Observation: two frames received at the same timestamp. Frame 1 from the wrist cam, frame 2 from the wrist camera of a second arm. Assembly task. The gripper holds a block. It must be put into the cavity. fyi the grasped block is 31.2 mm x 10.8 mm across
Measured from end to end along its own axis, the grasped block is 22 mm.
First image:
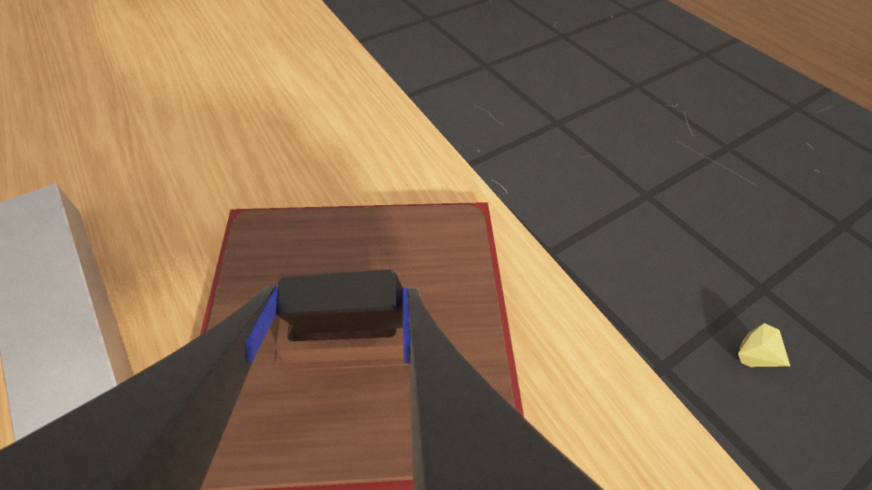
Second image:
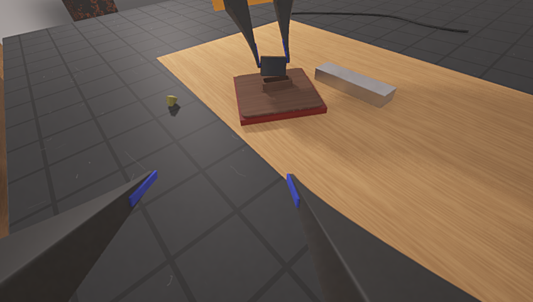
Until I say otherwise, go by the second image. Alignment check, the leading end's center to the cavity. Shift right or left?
right
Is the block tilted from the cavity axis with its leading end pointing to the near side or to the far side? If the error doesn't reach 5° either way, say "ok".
near side
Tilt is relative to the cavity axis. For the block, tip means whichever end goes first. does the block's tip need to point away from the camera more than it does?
yes
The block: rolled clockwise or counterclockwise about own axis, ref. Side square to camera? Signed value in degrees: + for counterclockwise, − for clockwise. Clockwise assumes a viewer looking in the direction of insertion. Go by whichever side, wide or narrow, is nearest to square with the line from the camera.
10.2
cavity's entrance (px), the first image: [342, 321]
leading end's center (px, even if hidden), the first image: [355, 313]
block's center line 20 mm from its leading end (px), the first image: [337, 294]
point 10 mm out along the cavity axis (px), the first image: [338, 304]
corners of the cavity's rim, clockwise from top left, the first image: [290, 305], [396, 301], [396, 337], [286, 341]
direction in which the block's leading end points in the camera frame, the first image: [0.08, 0.38, 0.92]
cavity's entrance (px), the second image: [276, 79]
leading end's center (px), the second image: [272, 75]
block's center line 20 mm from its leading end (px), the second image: [273, 58]
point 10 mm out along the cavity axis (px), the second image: [276, 71]
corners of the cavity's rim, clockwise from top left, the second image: [262, 78], [287, 75], [290, 79], [264, 83]
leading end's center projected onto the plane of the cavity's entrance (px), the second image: [272, 79]
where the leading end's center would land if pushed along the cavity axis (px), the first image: [356, 322]
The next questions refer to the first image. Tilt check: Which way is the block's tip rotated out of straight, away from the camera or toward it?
The tip is rotated 12.7° away from the camera.
